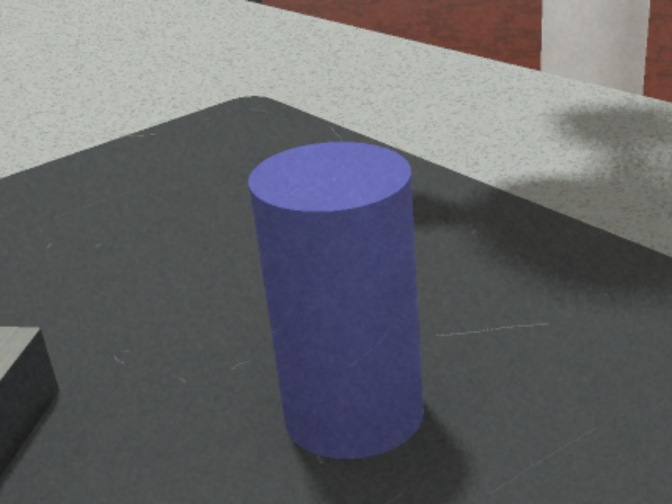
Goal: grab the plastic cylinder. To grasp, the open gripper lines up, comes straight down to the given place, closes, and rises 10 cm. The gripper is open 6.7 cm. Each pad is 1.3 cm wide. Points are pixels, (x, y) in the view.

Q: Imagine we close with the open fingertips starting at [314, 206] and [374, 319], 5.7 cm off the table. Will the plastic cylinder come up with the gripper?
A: Yes.
